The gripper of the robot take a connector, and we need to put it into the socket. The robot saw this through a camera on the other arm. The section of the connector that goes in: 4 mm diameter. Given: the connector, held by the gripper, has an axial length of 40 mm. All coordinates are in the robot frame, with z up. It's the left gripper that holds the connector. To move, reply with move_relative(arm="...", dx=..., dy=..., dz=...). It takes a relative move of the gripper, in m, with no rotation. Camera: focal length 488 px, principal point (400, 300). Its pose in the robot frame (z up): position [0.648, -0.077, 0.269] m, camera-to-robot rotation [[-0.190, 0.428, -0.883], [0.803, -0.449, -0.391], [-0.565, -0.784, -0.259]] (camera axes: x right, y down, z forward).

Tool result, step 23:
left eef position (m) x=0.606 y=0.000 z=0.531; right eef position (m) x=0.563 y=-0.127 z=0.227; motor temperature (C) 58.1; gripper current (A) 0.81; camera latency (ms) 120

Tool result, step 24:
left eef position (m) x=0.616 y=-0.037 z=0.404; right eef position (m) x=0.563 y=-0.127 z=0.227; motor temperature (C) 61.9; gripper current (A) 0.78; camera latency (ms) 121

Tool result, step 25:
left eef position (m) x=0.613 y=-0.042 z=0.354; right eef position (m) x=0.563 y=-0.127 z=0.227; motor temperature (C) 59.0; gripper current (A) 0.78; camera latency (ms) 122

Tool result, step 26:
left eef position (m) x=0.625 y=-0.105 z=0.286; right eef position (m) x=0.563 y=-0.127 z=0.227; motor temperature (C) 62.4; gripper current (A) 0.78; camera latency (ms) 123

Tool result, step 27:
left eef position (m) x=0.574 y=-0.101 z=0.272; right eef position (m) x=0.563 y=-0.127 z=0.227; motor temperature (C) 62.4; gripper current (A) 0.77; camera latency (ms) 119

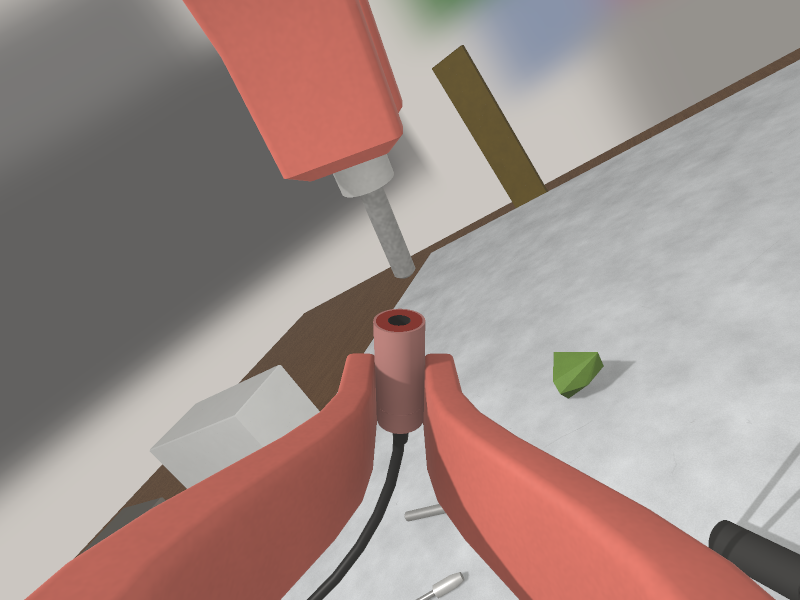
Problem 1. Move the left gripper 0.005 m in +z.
move_relative(arm="left", dx=0.000, dy=0.000, dz=0.005)
